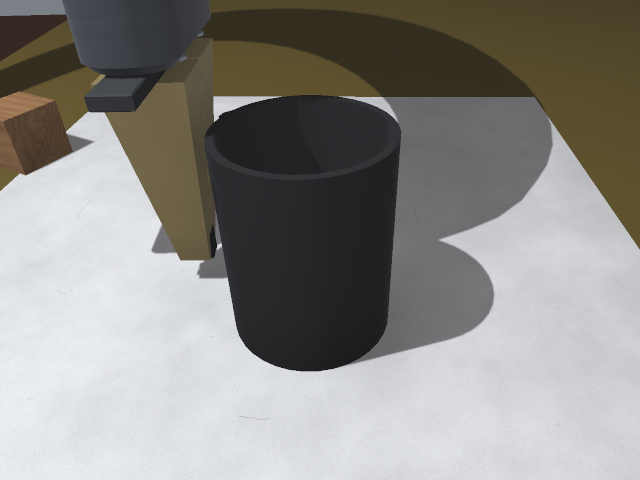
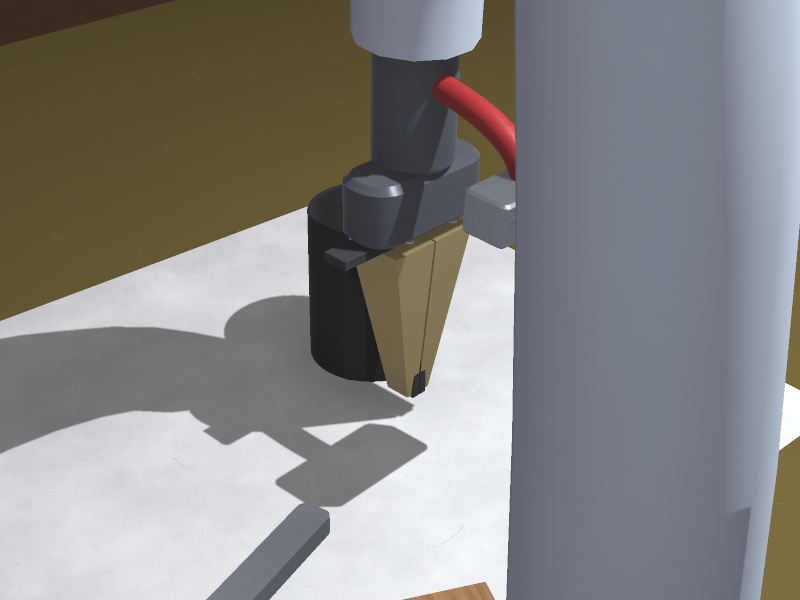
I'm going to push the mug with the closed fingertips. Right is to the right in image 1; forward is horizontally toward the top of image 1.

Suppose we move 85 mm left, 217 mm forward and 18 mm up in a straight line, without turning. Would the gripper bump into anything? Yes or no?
No
